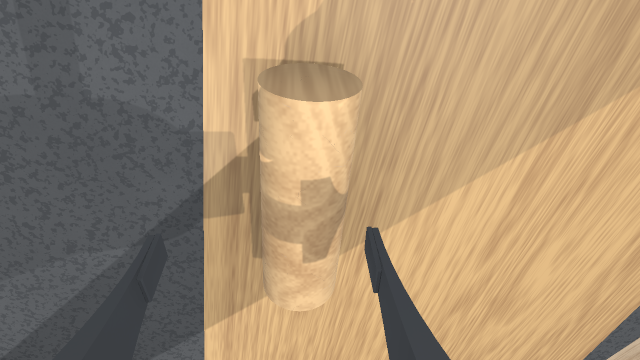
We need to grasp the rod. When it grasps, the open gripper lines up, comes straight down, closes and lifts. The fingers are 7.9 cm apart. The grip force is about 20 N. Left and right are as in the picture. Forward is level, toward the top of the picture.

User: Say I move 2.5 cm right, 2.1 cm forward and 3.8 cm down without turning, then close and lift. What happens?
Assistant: It's held firmly, and lifts cleanly.

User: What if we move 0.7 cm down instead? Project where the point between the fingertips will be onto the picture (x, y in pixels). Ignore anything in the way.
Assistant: (267, 229)

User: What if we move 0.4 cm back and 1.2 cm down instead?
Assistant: (268, 227)

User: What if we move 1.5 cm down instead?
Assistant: (268, 215)

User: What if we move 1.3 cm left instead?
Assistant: (233, 242)
